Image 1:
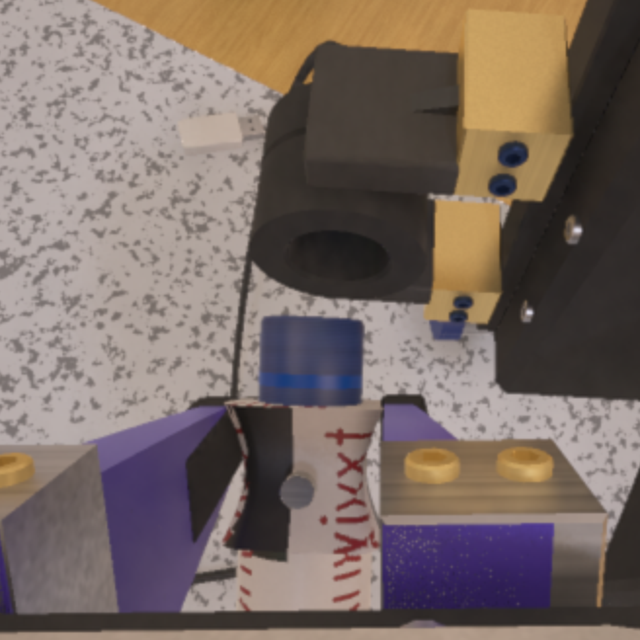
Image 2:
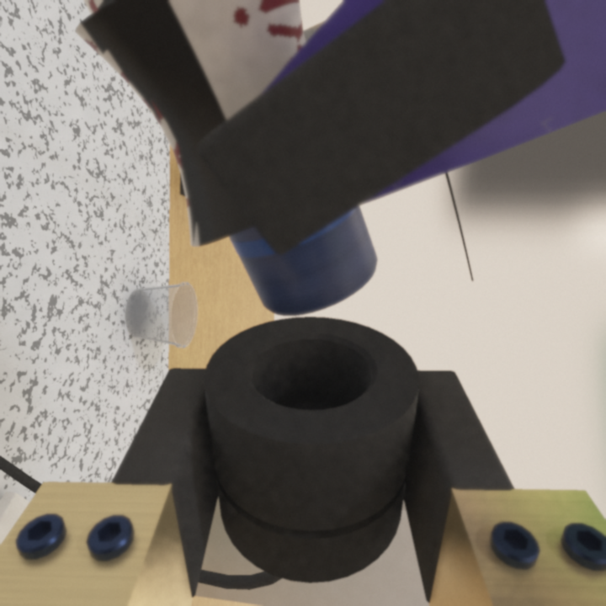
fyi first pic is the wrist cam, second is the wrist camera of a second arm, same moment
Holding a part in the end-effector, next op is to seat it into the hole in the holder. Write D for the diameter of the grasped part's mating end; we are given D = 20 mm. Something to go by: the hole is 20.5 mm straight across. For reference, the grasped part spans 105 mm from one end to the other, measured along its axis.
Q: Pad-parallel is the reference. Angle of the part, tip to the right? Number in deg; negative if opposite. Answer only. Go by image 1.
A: 3

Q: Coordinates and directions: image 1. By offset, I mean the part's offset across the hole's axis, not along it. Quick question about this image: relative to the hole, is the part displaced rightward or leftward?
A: It's displaced leftward.

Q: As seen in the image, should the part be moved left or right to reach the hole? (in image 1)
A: Right

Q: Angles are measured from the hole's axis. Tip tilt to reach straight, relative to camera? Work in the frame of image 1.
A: 21° away from the camera.

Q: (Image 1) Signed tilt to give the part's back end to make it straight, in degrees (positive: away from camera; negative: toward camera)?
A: -21°

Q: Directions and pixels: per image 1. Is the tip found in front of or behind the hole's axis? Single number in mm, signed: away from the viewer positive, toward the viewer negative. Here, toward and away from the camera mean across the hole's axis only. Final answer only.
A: -1
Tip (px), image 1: (313, 318)
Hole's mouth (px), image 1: (338, 260)
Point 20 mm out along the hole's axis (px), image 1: (330, 352)
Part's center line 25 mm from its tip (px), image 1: (309, 447)
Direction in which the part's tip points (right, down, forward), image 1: [0.03, -1.00, -0.02]
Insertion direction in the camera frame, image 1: [0.05, -0.94, 0.34]
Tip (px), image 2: (320, 282)
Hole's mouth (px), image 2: (311, 366)
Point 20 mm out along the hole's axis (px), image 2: (311, 254)
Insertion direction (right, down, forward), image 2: [0.01, 0.90, 0.43]
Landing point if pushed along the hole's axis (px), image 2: (319, 354)
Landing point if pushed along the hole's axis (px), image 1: (319, 255)

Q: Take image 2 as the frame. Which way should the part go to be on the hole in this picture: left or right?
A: left

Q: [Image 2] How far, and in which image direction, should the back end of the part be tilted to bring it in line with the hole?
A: 21° to the right

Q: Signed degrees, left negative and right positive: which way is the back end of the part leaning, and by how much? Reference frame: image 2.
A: -21°

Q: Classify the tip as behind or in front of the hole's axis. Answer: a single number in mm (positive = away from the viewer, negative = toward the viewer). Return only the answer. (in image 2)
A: 4

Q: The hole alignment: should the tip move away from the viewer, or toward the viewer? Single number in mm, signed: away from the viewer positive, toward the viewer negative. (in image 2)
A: -4
